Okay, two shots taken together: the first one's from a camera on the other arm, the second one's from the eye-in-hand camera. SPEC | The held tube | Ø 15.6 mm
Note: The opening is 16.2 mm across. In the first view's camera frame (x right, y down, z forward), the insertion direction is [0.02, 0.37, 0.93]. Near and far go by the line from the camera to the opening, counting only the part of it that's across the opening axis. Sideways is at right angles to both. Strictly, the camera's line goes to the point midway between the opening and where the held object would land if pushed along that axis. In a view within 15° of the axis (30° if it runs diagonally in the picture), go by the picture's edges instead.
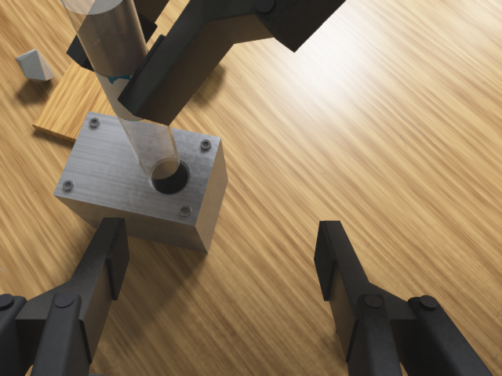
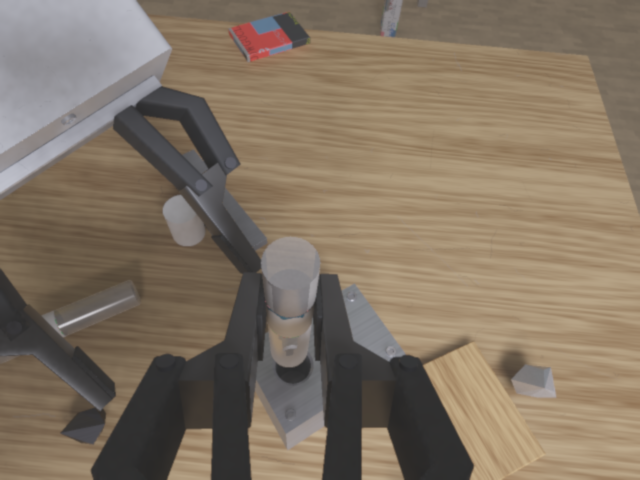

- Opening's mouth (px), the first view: (169, 176)
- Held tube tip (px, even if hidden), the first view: (160, 162)
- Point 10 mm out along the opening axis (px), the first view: (164, 166)
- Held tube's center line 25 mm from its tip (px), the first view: (147, 129)
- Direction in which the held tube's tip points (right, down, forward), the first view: [-0.01, 0.42, 0.91]
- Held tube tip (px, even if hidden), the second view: (289, 349)
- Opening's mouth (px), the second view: (293, 365)
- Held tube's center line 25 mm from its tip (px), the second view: (289, 331)
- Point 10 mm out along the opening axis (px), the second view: (293, 358)
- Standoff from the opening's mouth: 18.4 mm
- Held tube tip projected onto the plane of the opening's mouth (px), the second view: (289, 362)
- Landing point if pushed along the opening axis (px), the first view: (169, 180)
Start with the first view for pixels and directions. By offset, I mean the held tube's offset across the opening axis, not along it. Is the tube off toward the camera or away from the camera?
toward the camera
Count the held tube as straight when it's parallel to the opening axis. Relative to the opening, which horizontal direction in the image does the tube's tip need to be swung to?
Right
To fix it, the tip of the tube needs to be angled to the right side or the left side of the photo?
It needs to be angled to the right side.
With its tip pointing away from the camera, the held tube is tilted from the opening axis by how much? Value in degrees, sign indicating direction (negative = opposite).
-2
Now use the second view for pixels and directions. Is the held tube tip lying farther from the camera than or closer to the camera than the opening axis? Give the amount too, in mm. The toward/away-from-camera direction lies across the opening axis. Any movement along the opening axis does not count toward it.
1.4 mm farther
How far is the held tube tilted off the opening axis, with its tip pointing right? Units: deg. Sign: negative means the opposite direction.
-1
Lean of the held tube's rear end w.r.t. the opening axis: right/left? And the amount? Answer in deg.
1° right
